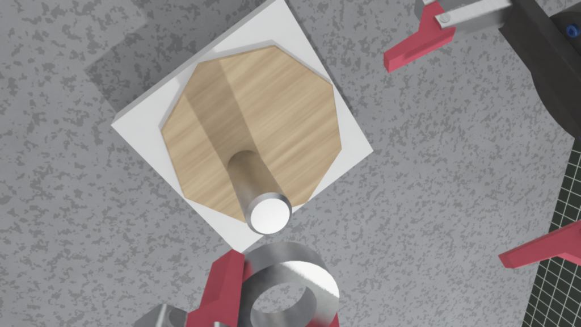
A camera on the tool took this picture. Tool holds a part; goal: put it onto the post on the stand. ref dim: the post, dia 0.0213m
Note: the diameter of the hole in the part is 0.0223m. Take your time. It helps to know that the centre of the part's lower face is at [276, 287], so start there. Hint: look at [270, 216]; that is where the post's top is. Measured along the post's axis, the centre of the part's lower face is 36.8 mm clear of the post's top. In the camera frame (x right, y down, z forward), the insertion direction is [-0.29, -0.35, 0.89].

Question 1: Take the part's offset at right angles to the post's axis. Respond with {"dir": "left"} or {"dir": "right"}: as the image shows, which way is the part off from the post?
{"dir": "left"}
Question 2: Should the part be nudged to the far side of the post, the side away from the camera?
No
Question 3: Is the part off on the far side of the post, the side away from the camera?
Yes
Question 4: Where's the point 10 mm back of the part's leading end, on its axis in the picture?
[283, 307]
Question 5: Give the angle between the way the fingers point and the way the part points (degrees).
24
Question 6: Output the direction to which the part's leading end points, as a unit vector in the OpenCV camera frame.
[-0.25, -0.36, 0.90]
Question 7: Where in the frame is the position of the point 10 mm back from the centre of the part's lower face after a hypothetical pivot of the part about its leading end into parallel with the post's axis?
[284, 307]
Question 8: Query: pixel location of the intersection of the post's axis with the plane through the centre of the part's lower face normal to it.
[296, 266]
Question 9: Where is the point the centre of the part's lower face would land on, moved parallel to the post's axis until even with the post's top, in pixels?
[254, 233]
